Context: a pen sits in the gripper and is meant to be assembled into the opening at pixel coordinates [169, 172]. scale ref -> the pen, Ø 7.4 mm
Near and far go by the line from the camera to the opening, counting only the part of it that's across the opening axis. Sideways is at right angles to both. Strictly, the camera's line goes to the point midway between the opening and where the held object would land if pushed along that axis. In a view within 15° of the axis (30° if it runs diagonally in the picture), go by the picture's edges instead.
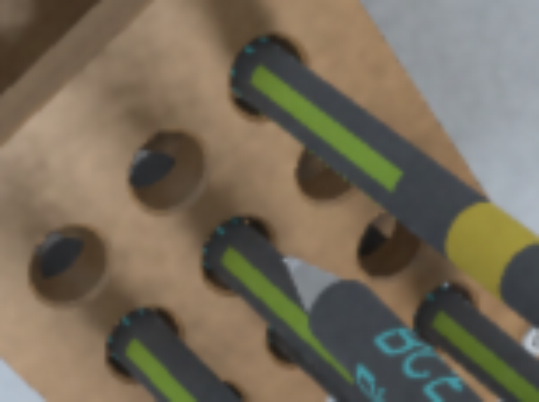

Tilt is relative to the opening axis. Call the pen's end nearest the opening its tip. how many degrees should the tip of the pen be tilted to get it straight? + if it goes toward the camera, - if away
+2°

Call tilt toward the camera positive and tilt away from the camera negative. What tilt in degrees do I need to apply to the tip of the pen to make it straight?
+2°

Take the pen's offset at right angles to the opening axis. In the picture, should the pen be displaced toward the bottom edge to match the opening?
Yes

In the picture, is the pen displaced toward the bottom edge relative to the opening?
No

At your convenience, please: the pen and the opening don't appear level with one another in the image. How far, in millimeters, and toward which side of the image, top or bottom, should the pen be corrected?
Toward the bottom, 1.5 mm

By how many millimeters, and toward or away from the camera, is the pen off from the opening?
5.9 mm toward the camera.

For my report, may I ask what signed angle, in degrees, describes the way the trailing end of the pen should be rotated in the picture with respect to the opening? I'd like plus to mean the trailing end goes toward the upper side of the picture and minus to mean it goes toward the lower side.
+3°

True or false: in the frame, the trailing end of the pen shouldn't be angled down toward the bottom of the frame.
True
